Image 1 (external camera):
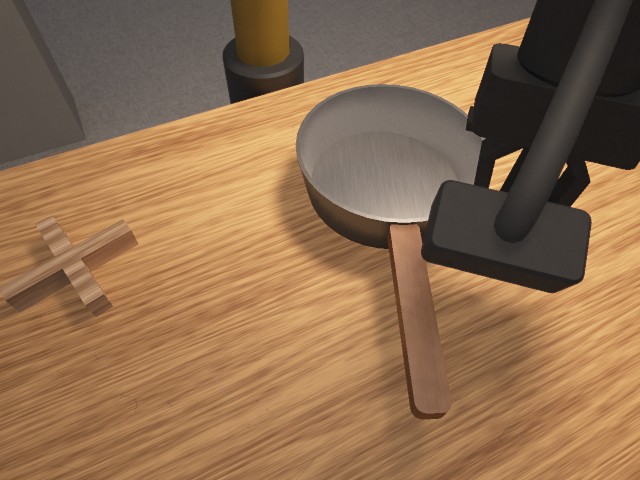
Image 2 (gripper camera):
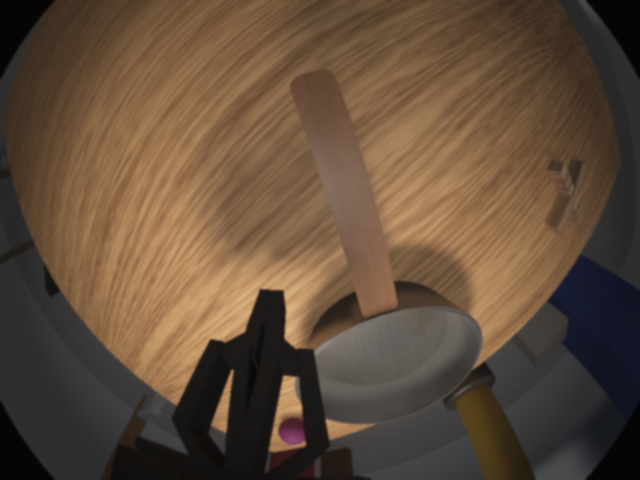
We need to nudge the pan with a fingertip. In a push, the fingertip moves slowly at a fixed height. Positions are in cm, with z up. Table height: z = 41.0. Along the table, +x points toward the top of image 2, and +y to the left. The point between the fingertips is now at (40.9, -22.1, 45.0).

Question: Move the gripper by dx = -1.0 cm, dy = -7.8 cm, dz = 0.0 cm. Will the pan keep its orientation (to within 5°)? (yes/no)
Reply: no

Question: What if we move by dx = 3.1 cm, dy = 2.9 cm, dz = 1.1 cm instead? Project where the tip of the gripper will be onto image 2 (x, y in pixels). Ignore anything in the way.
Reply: (212, 260)

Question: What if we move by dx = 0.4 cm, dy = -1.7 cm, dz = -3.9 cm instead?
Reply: (305, 266)

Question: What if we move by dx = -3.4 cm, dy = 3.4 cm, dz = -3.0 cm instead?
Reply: (243, 311)

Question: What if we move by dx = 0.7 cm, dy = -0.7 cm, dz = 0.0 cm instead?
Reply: (284, 291)

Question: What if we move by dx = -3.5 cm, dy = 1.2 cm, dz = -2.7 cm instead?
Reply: (269, 316)
